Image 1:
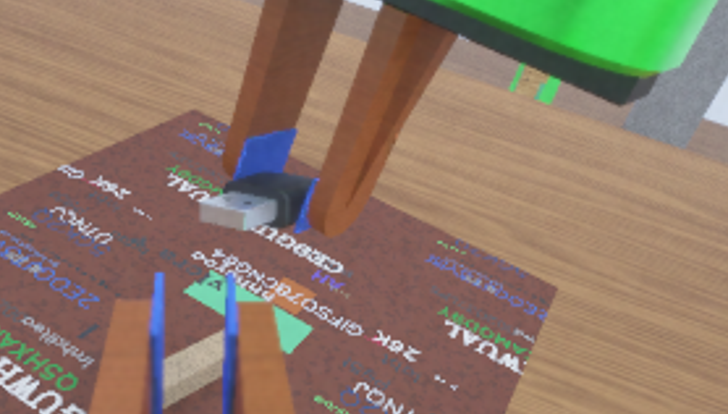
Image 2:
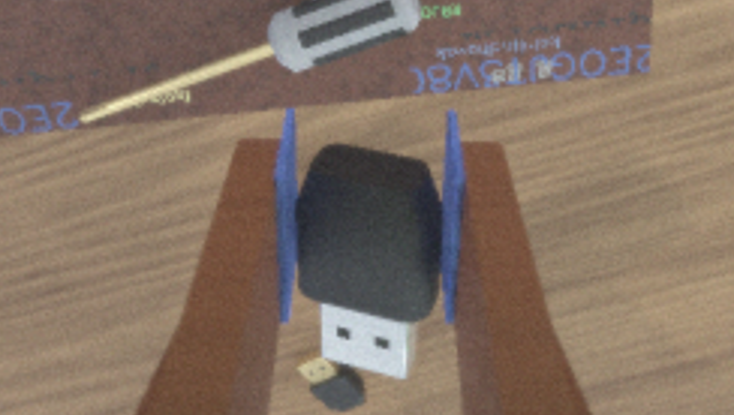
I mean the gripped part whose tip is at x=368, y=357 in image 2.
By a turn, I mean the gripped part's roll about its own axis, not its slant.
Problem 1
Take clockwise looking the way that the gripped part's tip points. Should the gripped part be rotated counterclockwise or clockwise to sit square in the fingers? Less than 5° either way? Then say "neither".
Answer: counterclockwise

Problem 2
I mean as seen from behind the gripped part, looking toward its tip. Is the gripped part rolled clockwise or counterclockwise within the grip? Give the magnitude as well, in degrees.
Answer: 19° clockwise

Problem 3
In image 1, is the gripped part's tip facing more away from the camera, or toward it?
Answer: toward

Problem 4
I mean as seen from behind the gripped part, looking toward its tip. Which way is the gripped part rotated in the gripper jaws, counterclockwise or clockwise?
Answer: clockwise
